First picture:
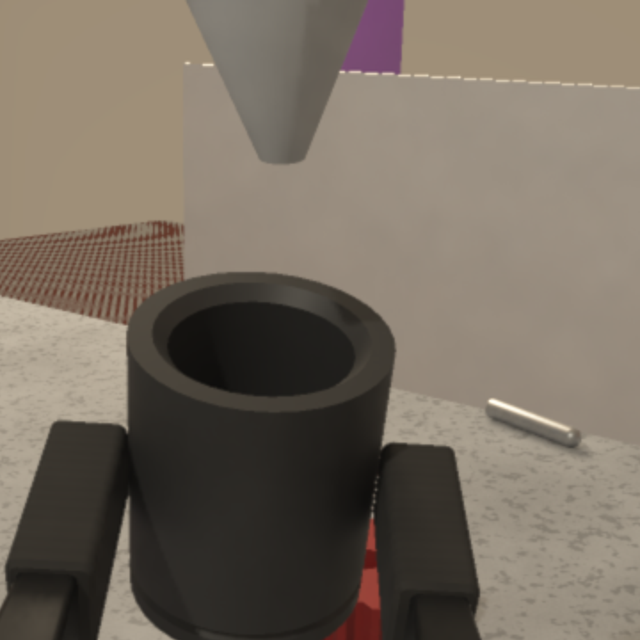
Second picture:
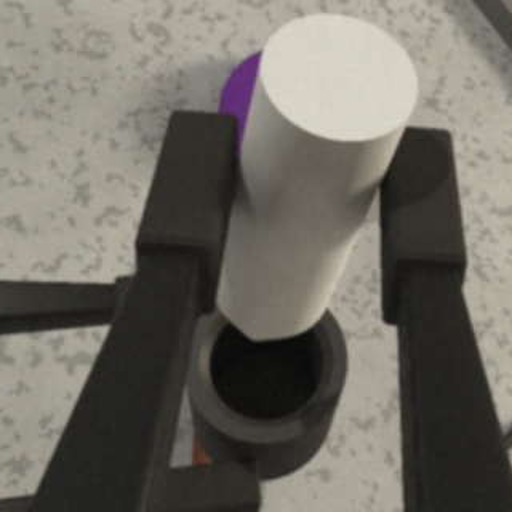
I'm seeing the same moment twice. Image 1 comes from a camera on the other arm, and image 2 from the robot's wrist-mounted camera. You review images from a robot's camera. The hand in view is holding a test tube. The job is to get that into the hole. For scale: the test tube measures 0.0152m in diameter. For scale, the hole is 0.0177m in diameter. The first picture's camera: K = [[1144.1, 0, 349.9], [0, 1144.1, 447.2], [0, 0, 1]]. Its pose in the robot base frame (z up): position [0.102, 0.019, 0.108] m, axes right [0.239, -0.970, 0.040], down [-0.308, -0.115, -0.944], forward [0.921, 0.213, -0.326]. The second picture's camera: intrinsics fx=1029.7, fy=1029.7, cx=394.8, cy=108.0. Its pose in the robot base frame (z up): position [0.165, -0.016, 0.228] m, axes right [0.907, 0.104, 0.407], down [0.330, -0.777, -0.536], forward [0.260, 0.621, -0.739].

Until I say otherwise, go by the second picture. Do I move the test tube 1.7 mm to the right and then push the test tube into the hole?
No. Tilt the test tube's back end 7 deg to the left and 7 deg nearer to the camera, pivoting on its tip. Then make that move, and guide it straight in.
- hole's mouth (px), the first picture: (263, 335)
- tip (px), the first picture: (282, 158)
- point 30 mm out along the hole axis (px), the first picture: (285, 4)
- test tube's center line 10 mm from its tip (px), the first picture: (278, 31)
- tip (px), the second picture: (257, 327)
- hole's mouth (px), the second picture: (266, 359)
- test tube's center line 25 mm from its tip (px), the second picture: (286, 239)
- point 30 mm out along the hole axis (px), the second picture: (272, 292)
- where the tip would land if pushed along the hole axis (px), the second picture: (255, 364)
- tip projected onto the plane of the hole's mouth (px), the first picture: (268, 345)

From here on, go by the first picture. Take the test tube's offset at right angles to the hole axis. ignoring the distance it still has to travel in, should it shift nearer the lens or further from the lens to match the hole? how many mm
further from the lens, 1.8 mm

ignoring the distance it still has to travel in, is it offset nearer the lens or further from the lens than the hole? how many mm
nearer the lens, 1.8 mm
